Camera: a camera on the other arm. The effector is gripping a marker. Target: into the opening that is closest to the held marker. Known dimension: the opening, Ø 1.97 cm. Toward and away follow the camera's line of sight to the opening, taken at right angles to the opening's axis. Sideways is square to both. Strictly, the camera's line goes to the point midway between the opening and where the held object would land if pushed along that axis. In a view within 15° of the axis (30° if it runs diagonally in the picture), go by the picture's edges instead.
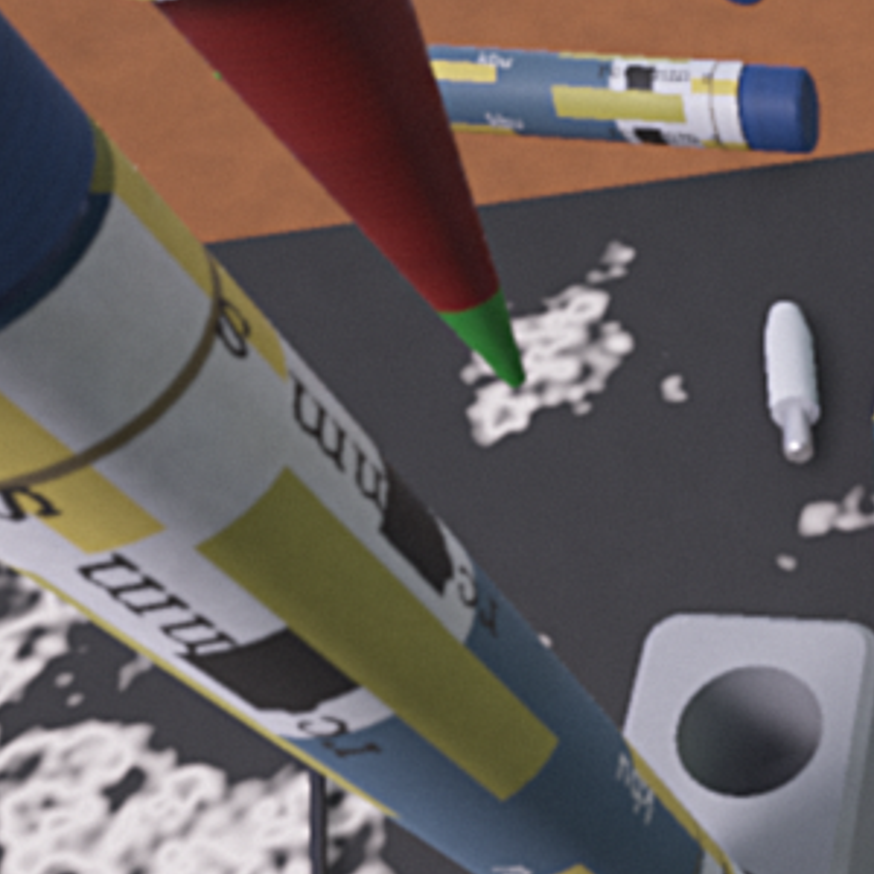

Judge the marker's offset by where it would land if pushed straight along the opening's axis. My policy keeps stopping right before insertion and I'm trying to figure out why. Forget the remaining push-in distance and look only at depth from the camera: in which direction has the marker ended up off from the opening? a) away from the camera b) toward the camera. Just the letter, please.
b
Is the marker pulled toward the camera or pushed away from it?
pulled
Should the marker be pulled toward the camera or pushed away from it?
pushed
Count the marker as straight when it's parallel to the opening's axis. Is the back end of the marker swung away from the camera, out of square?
Yes
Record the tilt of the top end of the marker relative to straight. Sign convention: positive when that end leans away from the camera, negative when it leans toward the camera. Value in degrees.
14.1°
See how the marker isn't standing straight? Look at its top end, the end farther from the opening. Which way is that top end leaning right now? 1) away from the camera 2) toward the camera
1
